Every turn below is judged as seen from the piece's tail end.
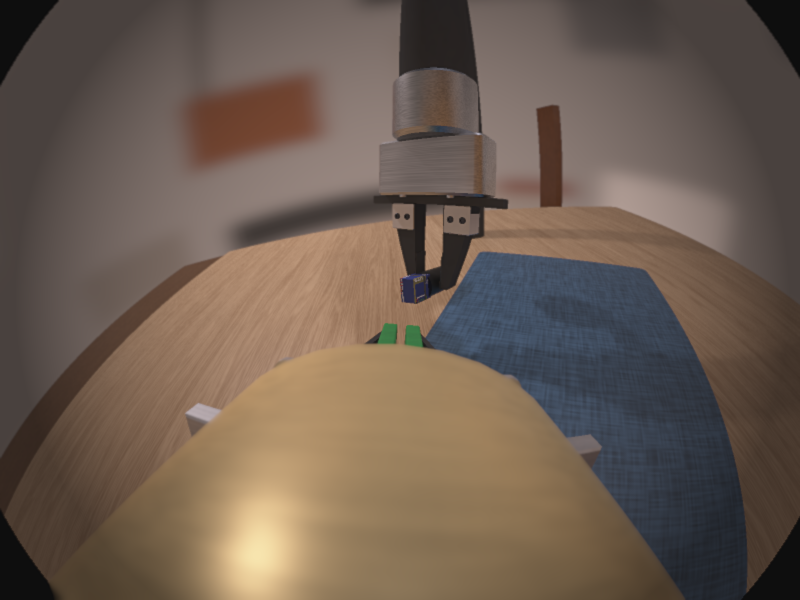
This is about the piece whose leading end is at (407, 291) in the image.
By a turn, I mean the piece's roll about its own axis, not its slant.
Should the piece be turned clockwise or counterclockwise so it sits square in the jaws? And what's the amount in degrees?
7 degrees counterclockwise
